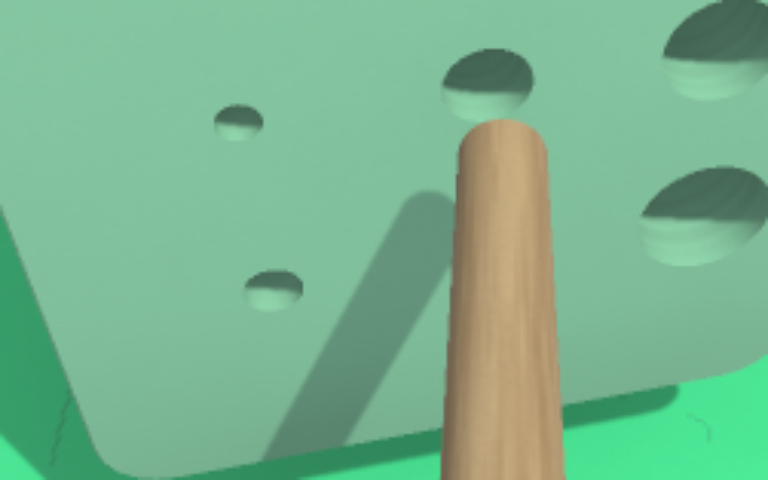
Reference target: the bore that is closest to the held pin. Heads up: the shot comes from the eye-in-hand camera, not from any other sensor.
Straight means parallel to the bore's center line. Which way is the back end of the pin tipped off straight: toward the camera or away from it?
The back end is tipped toward the camera.
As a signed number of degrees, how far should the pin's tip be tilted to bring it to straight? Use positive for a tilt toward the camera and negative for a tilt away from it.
+12°
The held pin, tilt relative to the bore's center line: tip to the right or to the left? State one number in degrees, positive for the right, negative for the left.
9
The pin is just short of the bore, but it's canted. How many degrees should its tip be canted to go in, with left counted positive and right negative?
+9°
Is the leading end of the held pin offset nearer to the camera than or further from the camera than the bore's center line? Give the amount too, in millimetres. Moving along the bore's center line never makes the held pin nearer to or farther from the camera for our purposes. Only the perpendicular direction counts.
Further, 0.9 mm
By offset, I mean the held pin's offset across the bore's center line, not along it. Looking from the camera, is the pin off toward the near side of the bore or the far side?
Far side
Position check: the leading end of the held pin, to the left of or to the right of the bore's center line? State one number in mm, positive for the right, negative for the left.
-0.6
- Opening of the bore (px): (487, 85)
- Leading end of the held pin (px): (502, 157)
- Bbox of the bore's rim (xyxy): [441, 48, 533, 121]
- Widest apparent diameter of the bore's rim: 94 px
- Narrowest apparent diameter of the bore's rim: 70 px
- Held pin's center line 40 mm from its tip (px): (502, 468)
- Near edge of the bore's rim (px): (477, 51)
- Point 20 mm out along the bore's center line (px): (529, 222)
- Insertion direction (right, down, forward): [-0.20, -0.62, 0.76]
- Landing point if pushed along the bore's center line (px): (483, 93)
